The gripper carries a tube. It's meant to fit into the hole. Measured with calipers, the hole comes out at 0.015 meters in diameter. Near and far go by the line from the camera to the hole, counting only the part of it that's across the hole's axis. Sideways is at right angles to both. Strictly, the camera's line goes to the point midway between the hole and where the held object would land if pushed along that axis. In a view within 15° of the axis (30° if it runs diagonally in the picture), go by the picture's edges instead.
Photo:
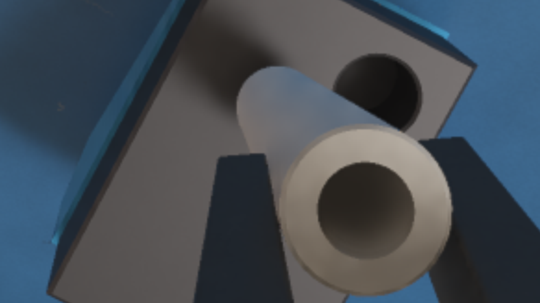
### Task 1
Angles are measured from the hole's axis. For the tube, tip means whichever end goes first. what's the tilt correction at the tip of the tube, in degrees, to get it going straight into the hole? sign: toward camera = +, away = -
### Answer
+9°
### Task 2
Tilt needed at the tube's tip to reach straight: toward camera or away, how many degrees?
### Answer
Toward, 9°
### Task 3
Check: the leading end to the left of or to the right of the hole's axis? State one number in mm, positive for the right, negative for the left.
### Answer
-16.0
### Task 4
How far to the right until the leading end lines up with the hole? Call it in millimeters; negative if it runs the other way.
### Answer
16.0
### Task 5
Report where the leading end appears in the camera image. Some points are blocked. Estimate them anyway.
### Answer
(278, 108)
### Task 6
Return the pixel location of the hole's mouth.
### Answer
(376, 97)
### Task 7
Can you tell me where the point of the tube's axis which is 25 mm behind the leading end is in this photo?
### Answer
(289, 120)
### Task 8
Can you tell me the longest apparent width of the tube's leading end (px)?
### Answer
84
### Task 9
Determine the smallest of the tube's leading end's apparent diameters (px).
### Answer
83
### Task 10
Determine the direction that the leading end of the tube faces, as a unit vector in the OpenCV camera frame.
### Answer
[0.05, 0.06, 1.00]
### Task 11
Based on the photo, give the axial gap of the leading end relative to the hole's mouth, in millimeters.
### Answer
7.6
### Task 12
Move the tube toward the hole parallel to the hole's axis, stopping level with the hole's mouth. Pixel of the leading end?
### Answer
(274, 97)
